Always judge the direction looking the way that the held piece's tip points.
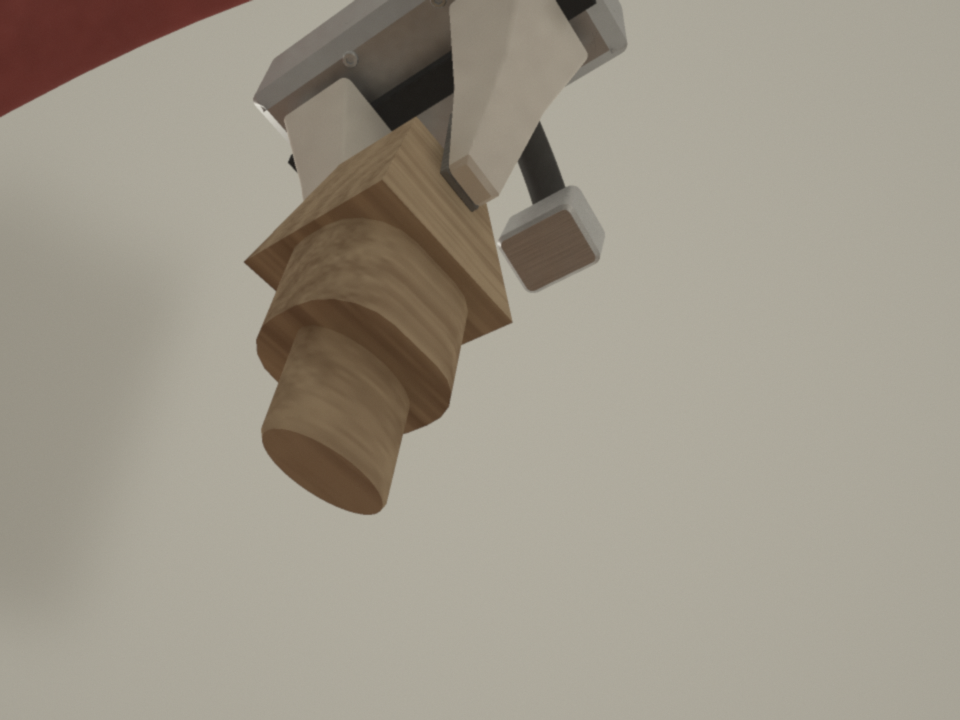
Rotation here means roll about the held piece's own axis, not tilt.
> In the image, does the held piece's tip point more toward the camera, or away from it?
toward
